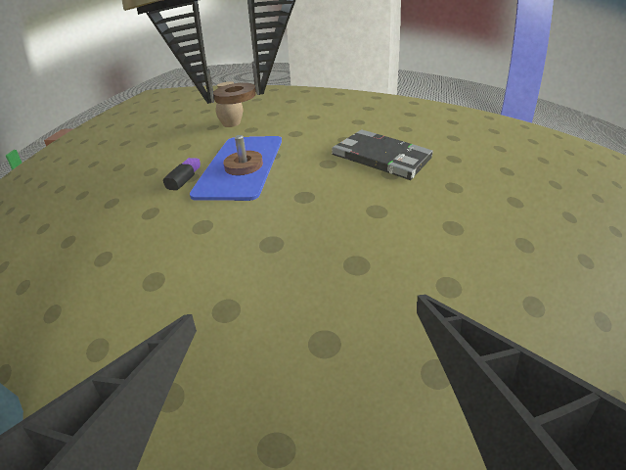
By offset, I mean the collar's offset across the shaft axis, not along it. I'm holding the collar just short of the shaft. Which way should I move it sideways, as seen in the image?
Left.
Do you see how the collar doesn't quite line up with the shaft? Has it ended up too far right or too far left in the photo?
It's ended up too far right.
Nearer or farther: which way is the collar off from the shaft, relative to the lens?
Farther
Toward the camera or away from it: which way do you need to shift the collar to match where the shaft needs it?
Toward
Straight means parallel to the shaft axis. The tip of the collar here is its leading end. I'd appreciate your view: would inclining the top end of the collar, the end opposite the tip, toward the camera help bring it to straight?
No
